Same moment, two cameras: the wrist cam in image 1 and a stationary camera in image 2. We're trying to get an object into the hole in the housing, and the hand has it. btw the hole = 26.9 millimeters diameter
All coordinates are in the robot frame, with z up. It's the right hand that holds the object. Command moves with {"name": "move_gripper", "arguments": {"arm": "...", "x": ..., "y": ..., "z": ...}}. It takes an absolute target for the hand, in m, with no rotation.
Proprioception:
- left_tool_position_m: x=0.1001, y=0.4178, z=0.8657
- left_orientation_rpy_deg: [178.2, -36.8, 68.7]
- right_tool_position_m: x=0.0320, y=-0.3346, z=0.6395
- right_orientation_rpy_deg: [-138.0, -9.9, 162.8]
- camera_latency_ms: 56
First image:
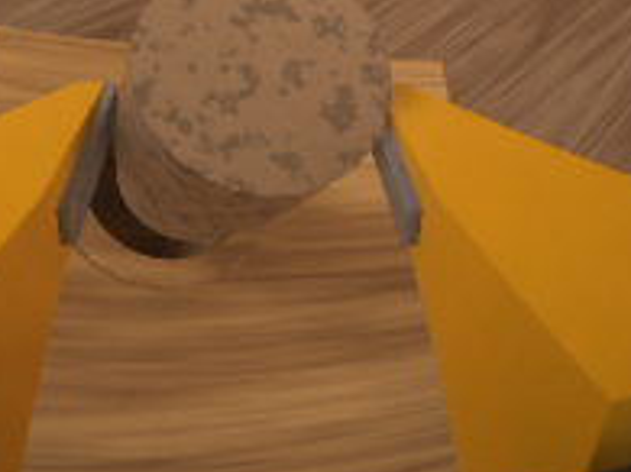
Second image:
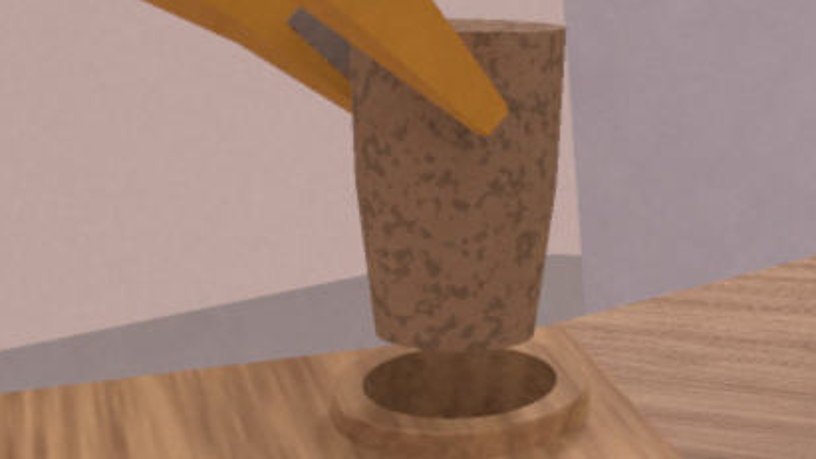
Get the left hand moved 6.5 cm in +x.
{"name": "move_gripper", "arguments": {"arm": "left", "x": 0.1651, "y": 0.4178, "z": 0.8657}}
